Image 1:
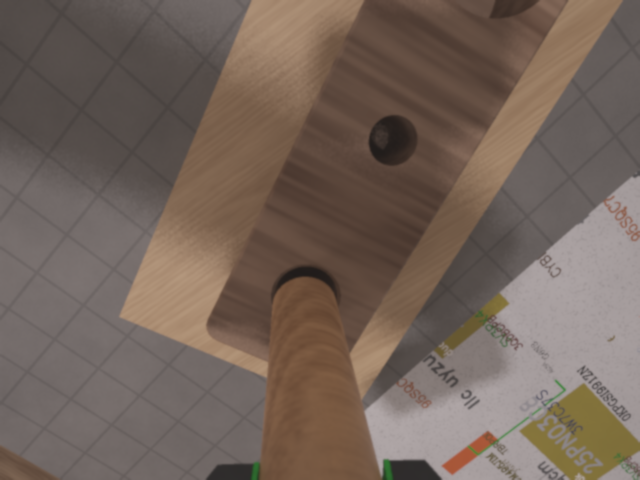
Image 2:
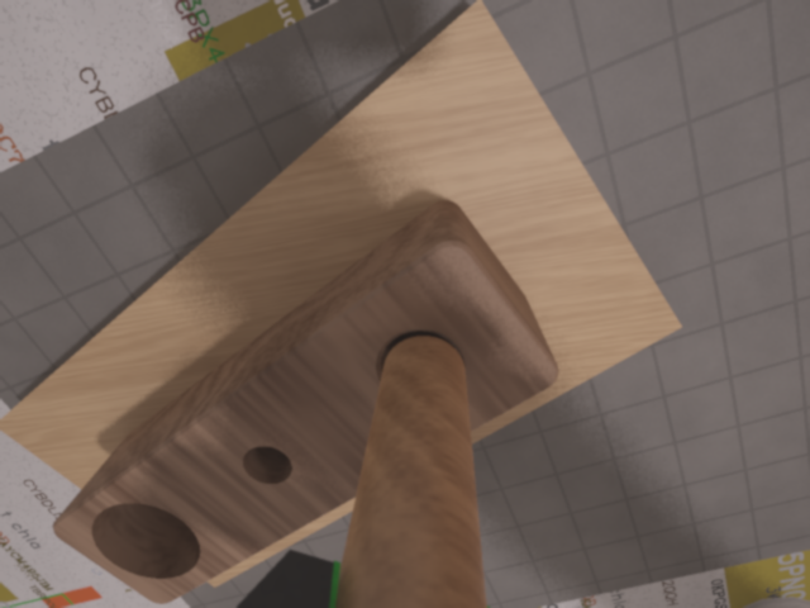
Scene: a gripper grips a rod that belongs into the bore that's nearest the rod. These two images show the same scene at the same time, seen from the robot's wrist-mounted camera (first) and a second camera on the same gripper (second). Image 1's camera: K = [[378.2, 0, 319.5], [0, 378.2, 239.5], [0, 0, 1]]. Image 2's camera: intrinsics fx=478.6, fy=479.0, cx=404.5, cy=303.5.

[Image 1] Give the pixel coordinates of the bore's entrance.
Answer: (306, 296)

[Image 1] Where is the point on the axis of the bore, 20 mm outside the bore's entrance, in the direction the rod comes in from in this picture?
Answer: (306, 324)

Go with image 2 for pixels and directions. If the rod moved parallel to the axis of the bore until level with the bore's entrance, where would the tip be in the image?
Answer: (424, 364)

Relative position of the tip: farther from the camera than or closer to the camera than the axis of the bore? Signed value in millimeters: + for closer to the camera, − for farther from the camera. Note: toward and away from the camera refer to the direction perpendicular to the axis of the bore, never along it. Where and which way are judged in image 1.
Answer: -1.6

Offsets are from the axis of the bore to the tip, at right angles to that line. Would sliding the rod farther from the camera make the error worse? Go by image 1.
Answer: Yes

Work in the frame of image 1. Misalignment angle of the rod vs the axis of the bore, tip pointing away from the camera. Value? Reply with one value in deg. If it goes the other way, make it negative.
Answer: -1.5

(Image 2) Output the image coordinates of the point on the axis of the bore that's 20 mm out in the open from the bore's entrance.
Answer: (419, 411)

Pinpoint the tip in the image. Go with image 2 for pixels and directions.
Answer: (424, 372)

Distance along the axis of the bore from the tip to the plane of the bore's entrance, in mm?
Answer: 4.2 mm

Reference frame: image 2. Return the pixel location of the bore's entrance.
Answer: (420, 368)

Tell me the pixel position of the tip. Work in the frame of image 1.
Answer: (304, 306)

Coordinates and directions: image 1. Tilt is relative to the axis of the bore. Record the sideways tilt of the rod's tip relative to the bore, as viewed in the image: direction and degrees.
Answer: Left, 2.4°

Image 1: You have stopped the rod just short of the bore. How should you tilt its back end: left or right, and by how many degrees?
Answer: Left, 2.4°

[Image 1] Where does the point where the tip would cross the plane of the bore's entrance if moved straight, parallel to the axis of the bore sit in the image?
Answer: (304, 300)

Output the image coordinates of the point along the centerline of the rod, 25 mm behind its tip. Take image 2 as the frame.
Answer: (420, 428)

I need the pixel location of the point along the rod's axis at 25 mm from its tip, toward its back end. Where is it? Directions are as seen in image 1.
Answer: (308, 346)
